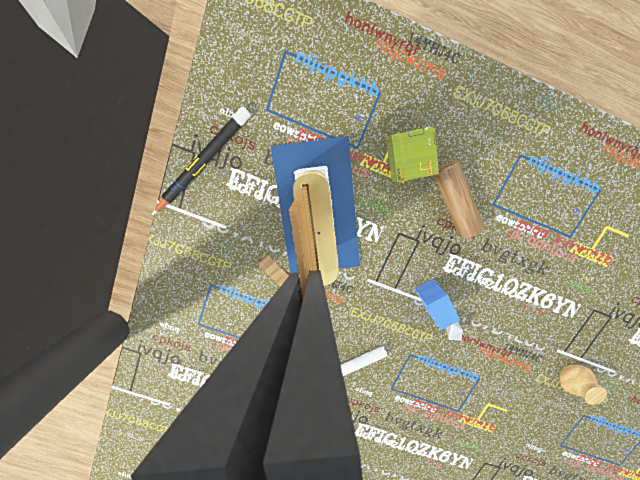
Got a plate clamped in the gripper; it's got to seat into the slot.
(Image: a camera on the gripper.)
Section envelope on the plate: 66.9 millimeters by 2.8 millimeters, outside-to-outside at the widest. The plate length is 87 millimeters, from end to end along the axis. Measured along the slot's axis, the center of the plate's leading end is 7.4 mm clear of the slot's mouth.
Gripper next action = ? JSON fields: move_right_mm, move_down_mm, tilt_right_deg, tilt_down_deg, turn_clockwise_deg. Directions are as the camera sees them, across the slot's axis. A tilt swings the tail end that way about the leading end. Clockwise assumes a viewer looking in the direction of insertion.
{"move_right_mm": 0.1, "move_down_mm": 0.0, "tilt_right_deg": 0, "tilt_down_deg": 0, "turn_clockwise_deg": 0}
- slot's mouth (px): (311, 233)
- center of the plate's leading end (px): (310, 236)
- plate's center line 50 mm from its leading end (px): (308, 261)
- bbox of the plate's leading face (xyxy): [301, 186, 318, 282]
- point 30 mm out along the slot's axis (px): (309, 246)
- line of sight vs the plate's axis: 15°
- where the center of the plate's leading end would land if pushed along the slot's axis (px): (311, 233)
